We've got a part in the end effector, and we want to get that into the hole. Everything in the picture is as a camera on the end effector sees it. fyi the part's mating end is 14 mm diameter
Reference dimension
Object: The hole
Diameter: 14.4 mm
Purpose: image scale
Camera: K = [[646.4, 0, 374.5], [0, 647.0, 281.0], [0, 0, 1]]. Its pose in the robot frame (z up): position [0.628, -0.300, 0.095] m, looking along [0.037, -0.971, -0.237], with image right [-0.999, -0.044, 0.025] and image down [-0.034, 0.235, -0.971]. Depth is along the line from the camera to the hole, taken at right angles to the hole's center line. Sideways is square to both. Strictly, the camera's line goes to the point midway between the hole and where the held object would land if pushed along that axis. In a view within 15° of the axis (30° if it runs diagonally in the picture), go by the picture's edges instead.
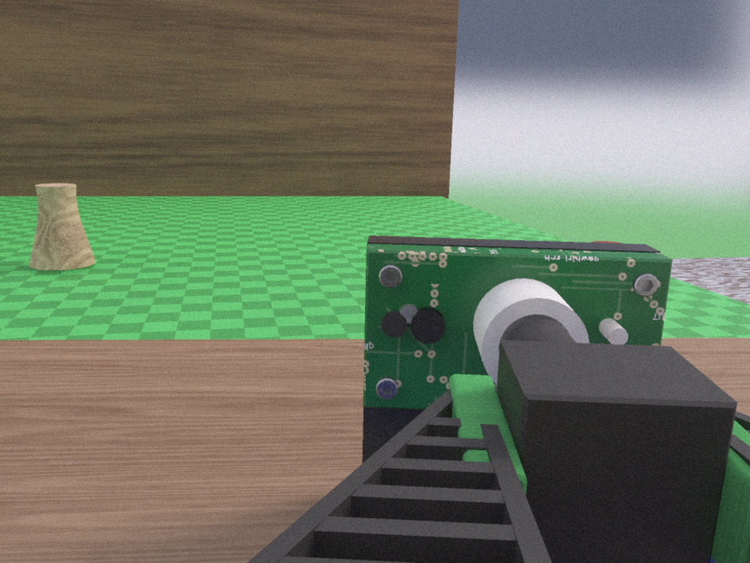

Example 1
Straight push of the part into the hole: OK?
Yes. It's lined up and straight, so slide it straight in.
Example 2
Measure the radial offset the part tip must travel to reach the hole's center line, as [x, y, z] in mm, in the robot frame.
[0.0, 0.0, 0.0]
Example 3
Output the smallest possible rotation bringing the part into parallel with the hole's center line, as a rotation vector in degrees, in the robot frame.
[0, 0, 0]
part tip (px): [537, 353]
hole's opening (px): [535, 349]
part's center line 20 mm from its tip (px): [562, 395]
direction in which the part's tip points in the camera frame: [0.05, -0.24, 0.97]
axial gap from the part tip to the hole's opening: 2.1 mm
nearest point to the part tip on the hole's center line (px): [537, 353]
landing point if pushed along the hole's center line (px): [535, 349]
